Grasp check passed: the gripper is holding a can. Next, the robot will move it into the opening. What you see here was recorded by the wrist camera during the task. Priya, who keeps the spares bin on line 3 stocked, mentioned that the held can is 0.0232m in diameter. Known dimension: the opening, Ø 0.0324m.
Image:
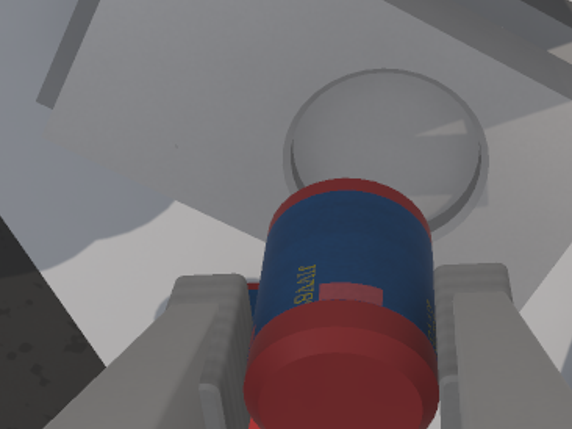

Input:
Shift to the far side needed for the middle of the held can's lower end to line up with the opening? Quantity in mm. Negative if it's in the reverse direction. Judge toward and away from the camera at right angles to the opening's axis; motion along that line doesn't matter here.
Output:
+2.8
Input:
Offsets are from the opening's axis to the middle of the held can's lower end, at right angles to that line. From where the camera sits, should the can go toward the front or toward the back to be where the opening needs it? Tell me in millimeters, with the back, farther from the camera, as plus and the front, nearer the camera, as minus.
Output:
+2.8 mm
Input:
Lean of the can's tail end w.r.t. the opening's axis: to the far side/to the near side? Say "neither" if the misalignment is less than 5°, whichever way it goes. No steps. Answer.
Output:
Far side
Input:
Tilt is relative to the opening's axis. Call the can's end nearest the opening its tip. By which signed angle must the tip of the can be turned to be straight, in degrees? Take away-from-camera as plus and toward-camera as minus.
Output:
+8.1°
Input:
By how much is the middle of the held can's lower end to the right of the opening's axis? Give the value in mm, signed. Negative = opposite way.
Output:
-4.8
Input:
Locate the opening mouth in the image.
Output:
(385, 164)
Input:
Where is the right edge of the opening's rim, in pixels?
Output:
(481, 170)
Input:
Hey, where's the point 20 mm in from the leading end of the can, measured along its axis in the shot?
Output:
(344, 337)
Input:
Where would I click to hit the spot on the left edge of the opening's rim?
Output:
(289, 158)
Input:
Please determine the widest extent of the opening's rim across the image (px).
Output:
191
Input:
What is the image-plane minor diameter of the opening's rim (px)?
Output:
169
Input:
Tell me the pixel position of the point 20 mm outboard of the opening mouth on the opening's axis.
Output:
(383, 226)
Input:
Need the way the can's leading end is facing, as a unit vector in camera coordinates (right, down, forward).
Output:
[0.03, -0.57, 0.82]
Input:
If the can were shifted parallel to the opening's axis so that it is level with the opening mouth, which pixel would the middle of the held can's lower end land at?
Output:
(357, 147)
